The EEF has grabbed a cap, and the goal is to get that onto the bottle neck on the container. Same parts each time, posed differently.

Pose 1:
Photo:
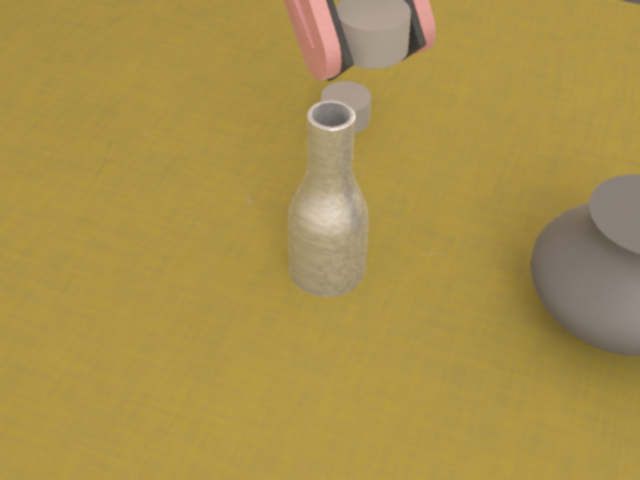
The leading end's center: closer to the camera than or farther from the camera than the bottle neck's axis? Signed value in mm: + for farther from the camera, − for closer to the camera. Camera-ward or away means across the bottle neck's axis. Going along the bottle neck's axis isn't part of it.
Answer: 1.0
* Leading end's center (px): (371, 49)
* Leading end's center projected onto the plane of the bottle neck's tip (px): (367, 113)
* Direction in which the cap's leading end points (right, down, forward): [0.00, 0.72, 0.70]

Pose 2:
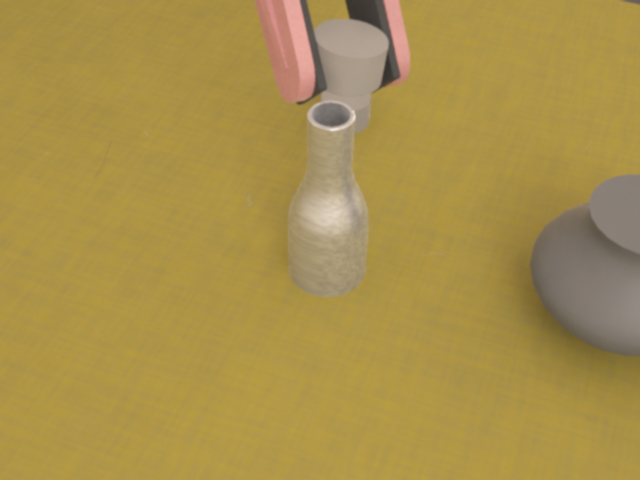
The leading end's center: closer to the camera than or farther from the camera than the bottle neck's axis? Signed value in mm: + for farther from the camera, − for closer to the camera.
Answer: -7.0
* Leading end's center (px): (344, 76)
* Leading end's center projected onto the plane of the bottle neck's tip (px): (342, 130)
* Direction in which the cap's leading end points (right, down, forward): [-0.13, 0.74, 0.66]

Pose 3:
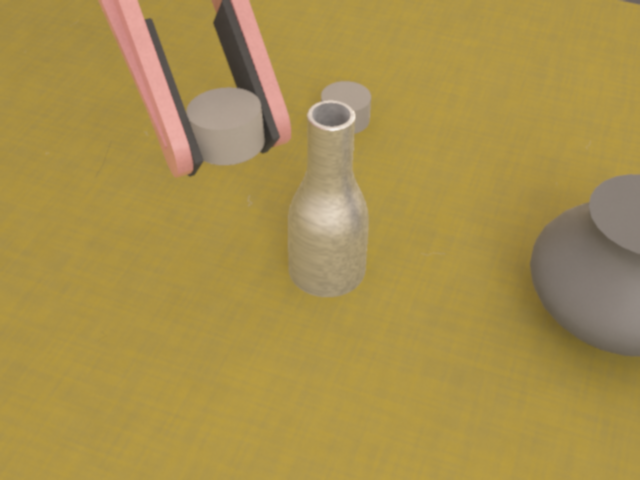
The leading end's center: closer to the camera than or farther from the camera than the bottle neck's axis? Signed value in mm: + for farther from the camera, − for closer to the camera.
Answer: -14.6
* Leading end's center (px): (228, 143)
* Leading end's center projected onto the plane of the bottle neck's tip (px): (229, 149)
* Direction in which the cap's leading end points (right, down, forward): [0.04, 0.74, 0.67]

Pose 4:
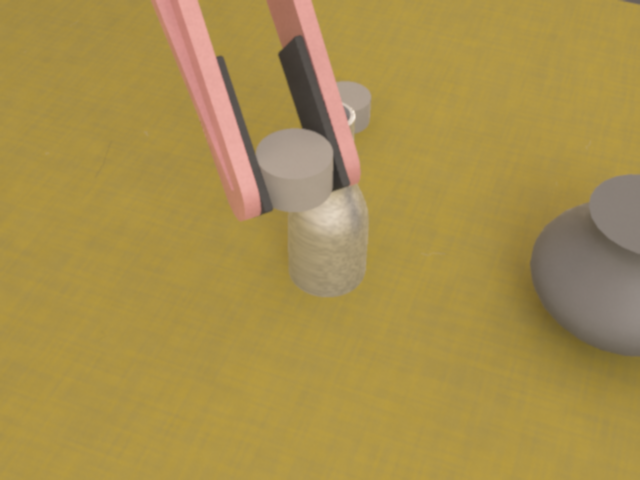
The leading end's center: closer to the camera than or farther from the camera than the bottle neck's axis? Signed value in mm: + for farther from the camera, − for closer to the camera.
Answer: -30.7
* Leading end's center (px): (295, 186)
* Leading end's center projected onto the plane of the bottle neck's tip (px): (295, 187)
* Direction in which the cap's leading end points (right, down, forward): [-0.01, 0.70, 0.72]

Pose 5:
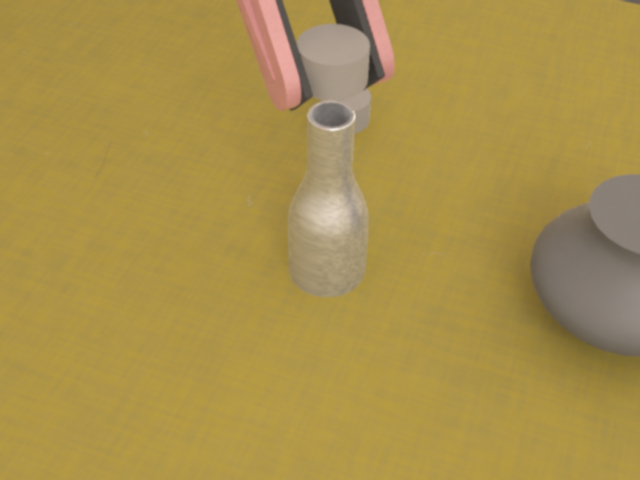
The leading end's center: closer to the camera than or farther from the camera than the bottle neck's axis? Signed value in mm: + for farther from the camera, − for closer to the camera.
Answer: 0.0
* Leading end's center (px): (332, 79)
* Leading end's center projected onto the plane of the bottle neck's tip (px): (331, 114)
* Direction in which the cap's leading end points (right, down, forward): [-0.02, 0.70, 0.71]
